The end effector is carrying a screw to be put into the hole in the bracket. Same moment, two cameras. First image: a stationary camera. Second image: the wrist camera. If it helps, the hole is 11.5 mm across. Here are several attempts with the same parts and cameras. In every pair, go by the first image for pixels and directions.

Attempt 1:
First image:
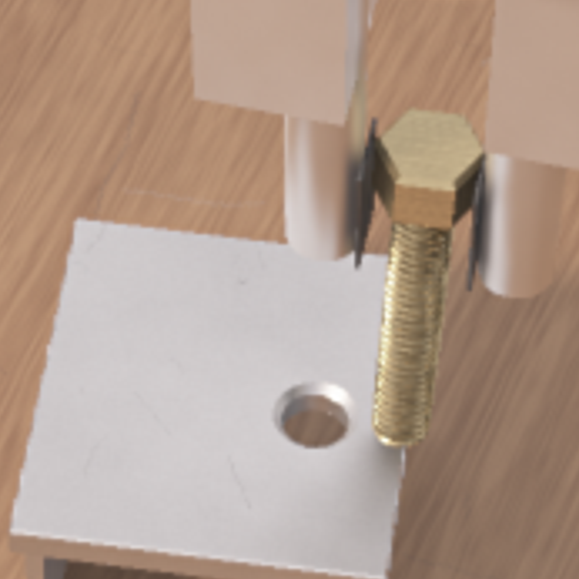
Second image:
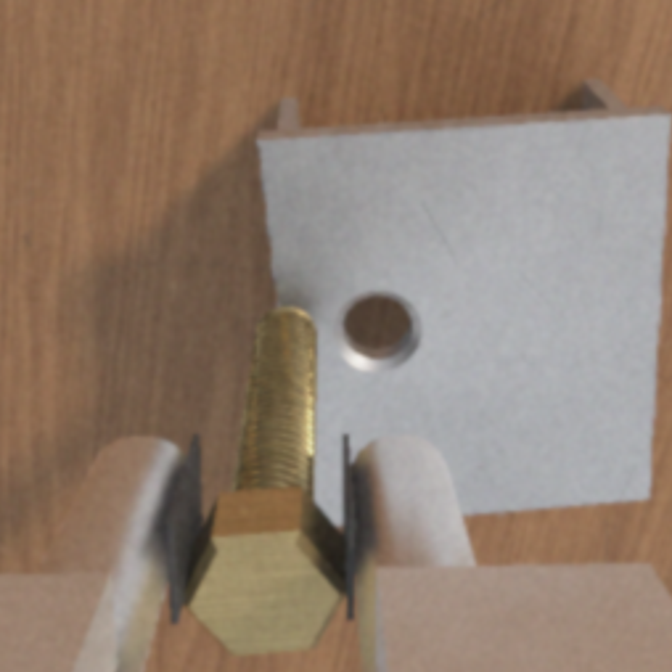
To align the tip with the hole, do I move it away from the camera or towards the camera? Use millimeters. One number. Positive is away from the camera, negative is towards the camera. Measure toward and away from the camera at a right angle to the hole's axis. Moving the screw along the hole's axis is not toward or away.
2.7
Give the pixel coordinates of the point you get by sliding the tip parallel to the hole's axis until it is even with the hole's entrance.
(399, 434)

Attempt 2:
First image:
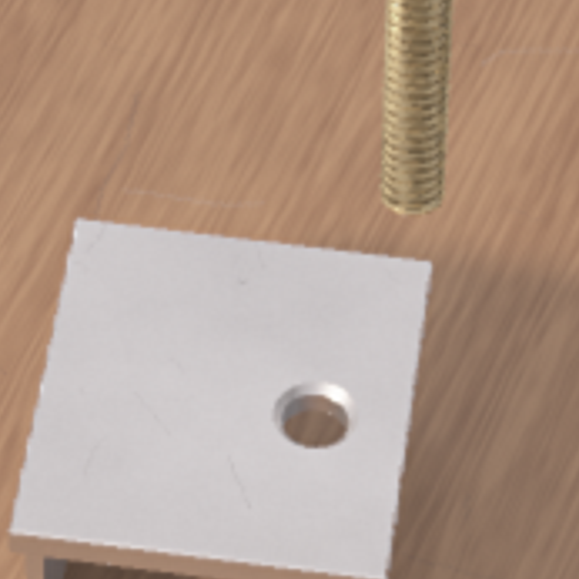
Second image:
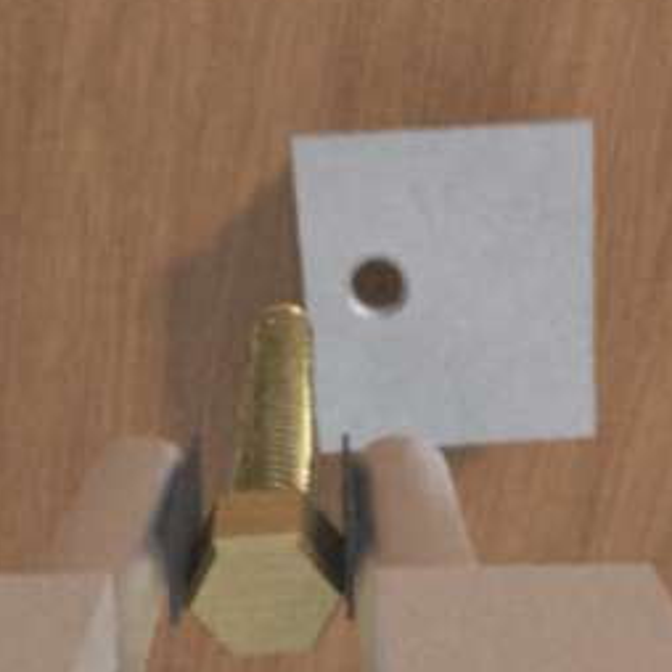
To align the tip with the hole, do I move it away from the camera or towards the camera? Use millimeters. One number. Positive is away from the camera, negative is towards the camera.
8.1
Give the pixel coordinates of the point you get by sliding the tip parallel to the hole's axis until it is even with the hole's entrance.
(387, 459)

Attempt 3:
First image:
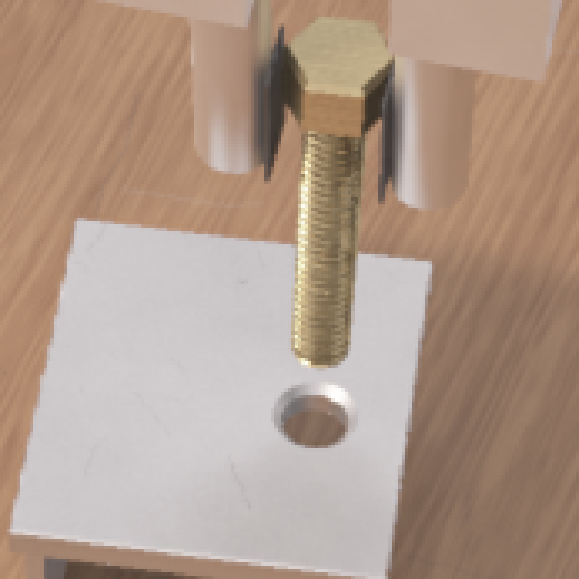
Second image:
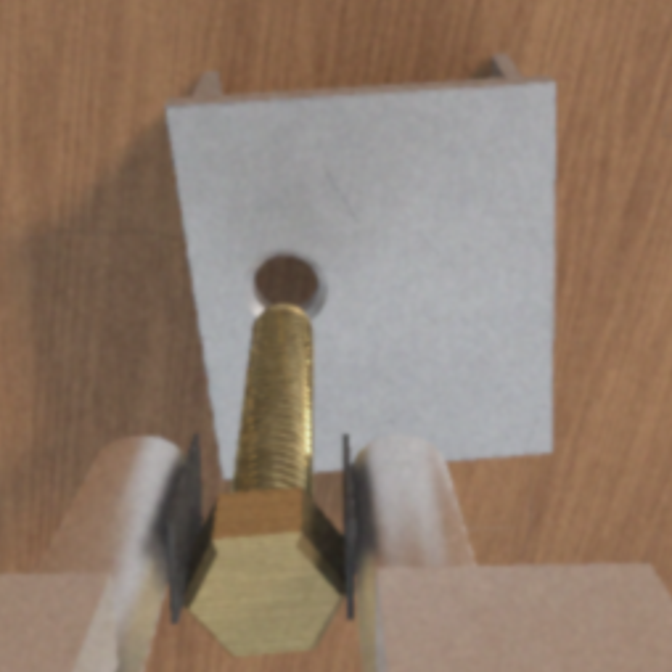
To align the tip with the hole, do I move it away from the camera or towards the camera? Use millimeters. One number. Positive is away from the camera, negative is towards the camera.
0.0
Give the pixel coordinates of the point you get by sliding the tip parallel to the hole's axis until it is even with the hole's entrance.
(315, 415)

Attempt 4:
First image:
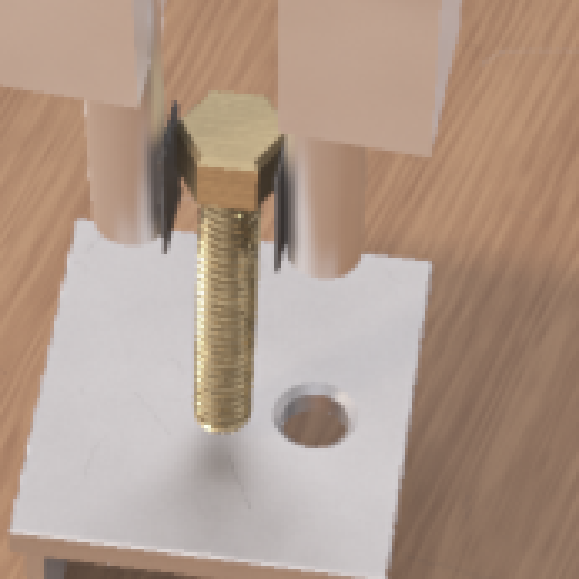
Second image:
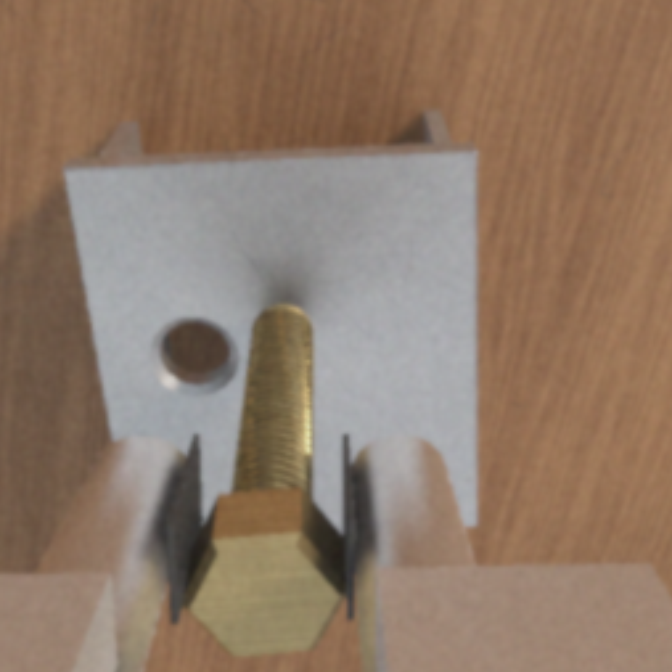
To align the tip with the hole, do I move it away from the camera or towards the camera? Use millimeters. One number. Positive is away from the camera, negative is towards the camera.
4.7
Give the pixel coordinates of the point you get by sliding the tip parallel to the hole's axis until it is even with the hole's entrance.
(221, 432)

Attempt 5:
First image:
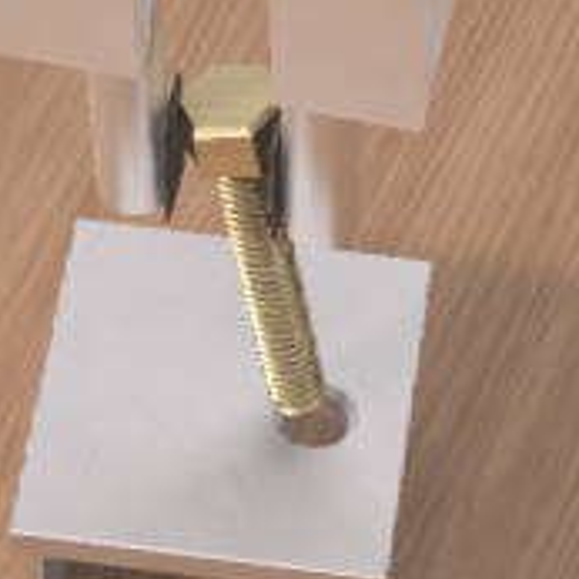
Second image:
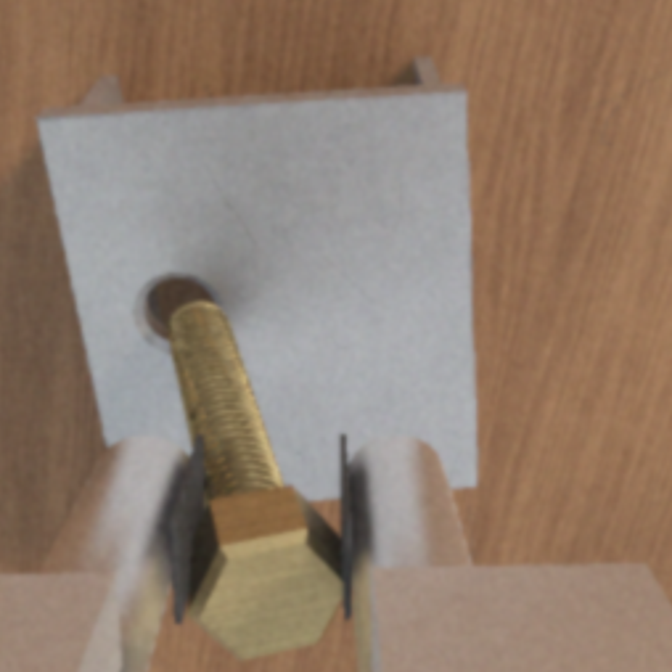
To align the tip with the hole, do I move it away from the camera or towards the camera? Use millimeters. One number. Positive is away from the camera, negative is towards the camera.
-1.3
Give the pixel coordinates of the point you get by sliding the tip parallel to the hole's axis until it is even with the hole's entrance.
(297, 408)
